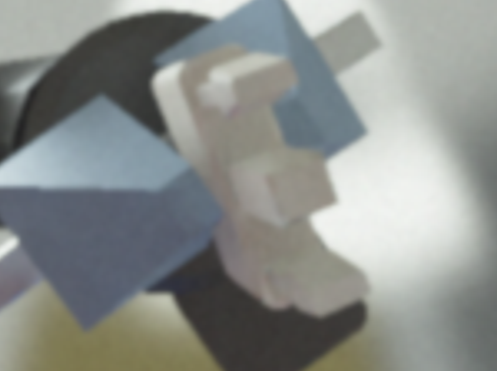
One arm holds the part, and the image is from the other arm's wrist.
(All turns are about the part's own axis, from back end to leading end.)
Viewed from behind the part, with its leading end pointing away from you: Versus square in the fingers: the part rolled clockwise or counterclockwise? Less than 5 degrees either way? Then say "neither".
counterclockwise
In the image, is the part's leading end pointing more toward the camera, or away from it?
toward
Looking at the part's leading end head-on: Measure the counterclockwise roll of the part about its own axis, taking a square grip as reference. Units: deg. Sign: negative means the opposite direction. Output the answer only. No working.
-12
